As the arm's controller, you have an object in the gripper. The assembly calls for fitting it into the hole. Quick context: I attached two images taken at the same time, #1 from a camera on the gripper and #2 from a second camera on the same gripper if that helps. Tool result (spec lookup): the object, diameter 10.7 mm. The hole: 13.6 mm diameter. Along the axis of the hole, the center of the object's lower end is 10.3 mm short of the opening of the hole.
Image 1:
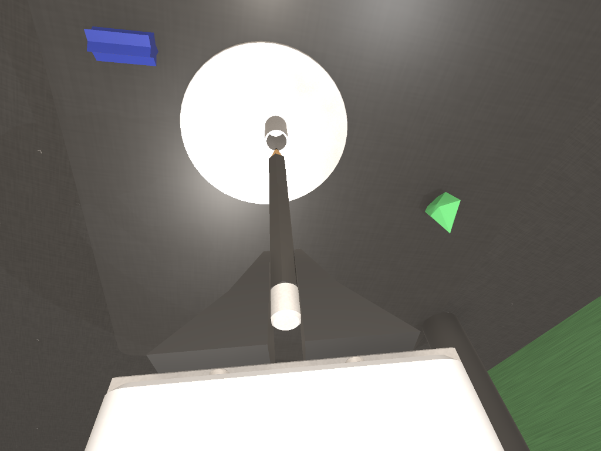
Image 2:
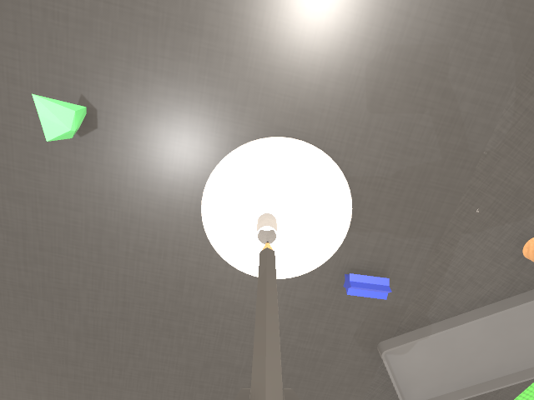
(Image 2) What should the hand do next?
It's lined up and straight, so guide it straight in.
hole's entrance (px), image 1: (276, 141)
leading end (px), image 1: (276, 148)
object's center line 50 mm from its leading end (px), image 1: (278, 188)
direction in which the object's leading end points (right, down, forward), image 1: [-0.08, -0.61, 0.79]
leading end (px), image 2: (267, 241)
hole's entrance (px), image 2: (267, 236)
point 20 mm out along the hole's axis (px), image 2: (266, 249)
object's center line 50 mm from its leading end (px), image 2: (267, 287)
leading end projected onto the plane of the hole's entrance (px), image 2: (267, 235)
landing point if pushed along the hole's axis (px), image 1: (275, 142)
